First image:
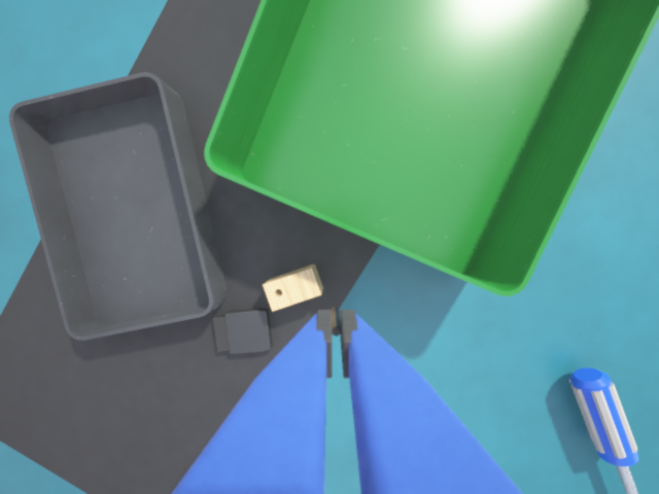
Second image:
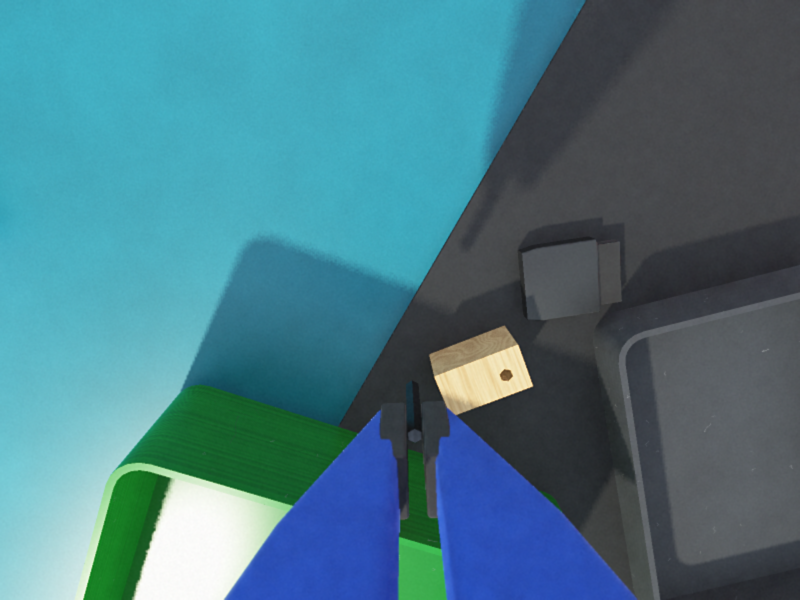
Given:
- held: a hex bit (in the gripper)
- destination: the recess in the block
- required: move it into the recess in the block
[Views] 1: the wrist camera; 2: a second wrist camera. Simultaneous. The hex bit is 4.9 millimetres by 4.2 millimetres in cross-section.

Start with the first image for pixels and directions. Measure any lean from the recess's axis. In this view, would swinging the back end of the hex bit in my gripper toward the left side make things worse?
No
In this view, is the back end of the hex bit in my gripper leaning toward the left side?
No
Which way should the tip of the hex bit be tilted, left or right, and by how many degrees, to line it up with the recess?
Right, 2 degrees
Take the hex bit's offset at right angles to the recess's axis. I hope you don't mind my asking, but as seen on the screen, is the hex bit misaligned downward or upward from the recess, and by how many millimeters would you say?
Downward, 5.8 mm
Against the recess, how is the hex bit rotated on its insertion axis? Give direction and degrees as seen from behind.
Clockwise 19°
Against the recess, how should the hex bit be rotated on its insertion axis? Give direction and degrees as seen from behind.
Anticlockwise 19°
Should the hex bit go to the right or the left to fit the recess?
It should go to the left.
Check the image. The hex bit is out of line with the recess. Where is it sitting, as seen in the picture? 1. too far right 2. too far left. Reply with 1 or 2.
1
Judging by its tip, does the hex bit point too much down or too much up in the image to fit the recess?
up
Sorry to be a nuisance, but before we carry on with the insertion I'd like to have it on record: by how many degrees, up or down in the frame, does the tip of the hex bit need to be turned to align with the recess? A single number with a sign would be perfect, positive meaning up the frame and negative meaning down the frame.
-2°
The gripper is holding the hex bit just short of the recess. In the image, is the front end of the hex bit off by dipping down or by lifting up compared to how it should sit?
up
